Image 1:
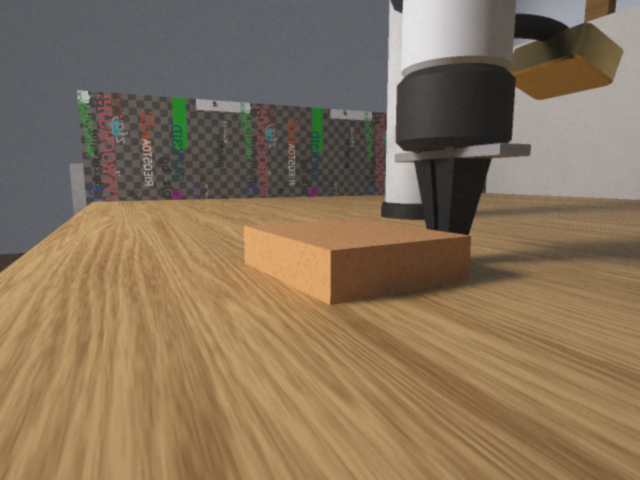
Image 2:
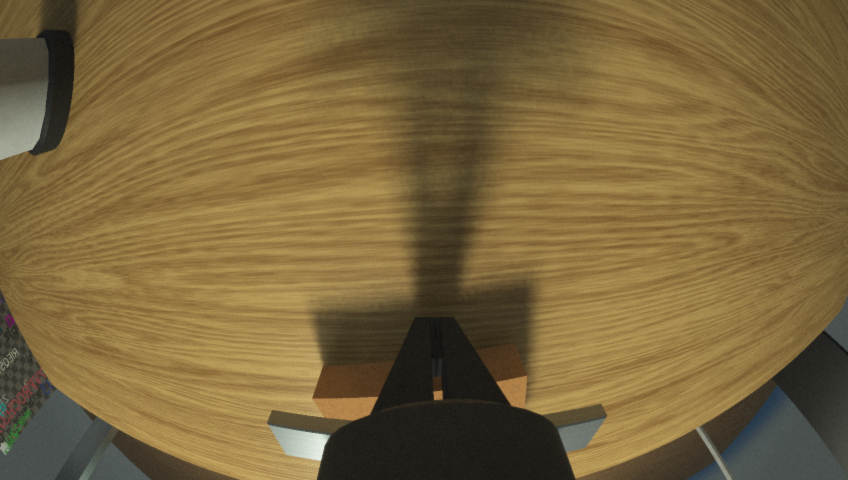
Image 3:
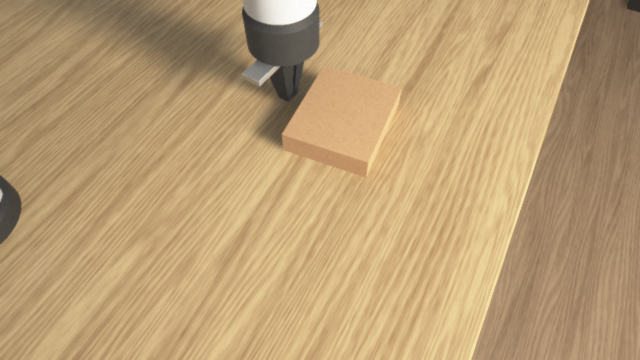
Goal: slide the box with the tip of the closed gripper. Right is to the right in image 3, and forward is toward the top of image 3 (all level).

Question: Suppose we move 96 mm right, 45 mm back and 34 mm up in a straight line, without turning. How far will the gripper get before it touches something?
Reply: About 16 mm
